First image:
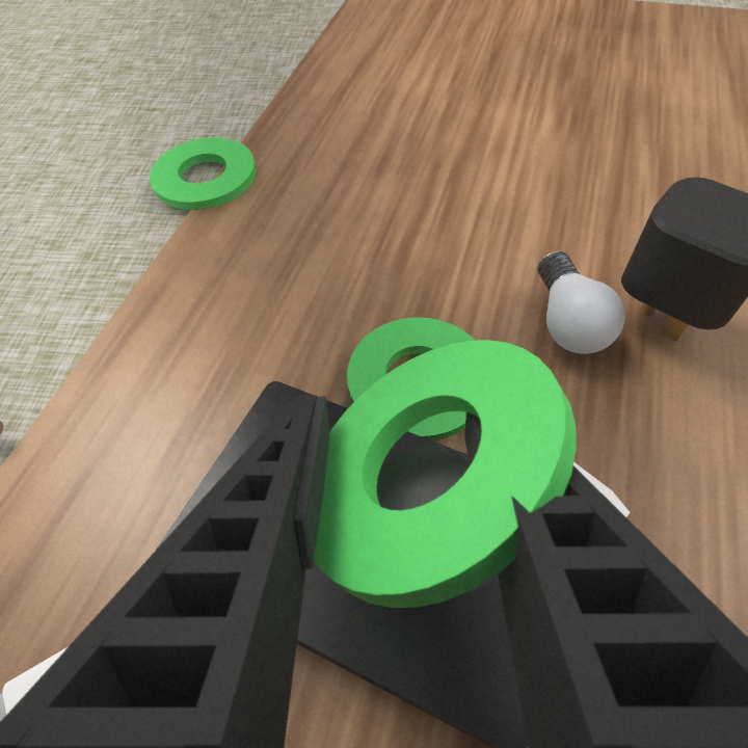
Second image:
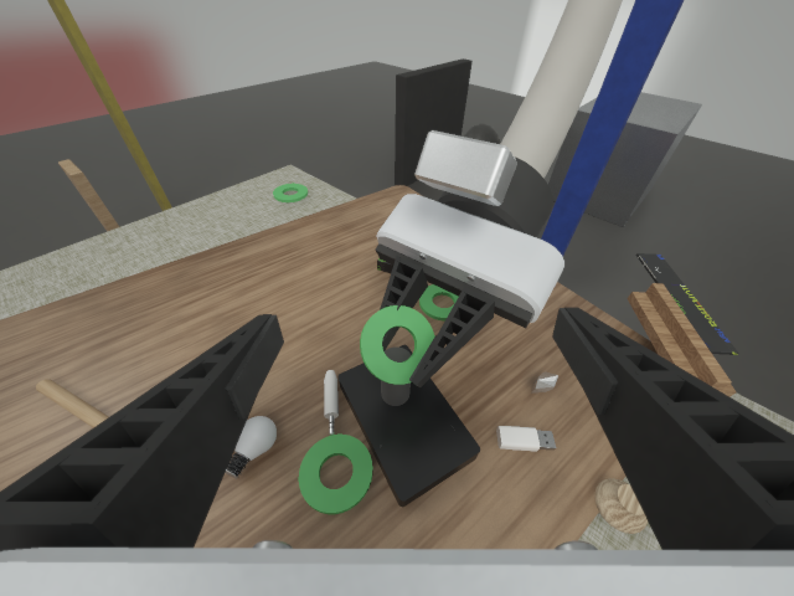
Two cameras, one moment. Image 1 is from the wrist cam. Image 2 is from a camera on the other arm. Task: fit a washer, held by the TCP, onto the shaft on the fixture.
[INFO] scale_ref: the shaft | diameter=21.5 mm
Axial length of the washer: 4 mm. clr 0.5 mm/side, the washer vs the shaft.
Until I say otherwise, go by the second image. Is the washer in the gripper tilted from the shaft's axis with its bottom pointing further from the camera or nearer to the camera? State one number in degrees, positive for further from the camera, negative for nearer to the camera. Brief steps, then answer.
Bottom at (397, 344)
10 mm back along its center line: (402, 343)
If it were straight, that would be at (398, 334)
The difference has a component of 6.5 px nearer to the camera
At about 1.33 px/mm, that's 6.5 / 1.33 = 4.9 mm
Its top leans asin(4.9 / 10) = 29° that way, so its bottom points further from the camera
Final answer: 29

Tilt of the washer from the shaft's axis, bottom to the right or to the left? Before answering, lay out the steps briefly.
Bottom at (397, 344)
10 mm back along its center line: (402, 343)
If it were straight, that would be at (398, 334)
The difference has a component of 4.9 px to the right
At about 1.66 px/mm, that's 4.9 / 1.66 = 3.0 mm
Its top leans asin(3.0 / 10) = 17° that way, so its bottom points to the left
Final answer: Left

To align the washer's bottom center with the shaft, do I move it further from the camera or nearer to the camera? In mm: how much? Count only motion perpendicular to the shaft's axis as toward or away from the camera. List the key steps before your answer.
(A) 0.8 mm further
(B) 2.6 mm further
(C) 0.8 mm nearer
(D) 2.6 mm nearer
The second image: bottom at (397, 344), shaft at (396, 360)
The first image: bottom at (432, 464), shaft at (428, 495)
Let g be the gap along the axis, d the offset away from the second image's camera, and s the offset to the right in the second image
s ≈ 0.5 mm
In the second image it looks 9.6 mm out along the axis: 0.56 g + 0.83 d = 9.6
In the first image it looks 5.1 mm out along the axis: 0.37 g - 0.69 d - 0.62 s = 5.1
Solving: g = 16.0 mm, d = 0.8 mm
Final answer: C
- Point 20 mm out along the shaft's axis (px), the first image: (432, 448)
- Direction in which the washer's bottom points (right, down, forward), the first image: [0.56, 0.65, 0.52]
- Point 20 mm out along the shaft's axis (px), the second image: (396, 341)
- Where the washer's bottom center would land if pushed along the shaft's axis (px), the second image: (397, 359)
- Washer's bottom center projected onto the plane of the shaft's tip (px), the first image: (429, 500)

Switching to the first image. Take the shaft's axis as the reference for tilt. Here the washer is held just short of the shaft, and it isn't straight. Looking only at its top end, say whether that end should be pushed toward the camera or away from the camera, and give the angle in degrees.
Toward the camera, 11°
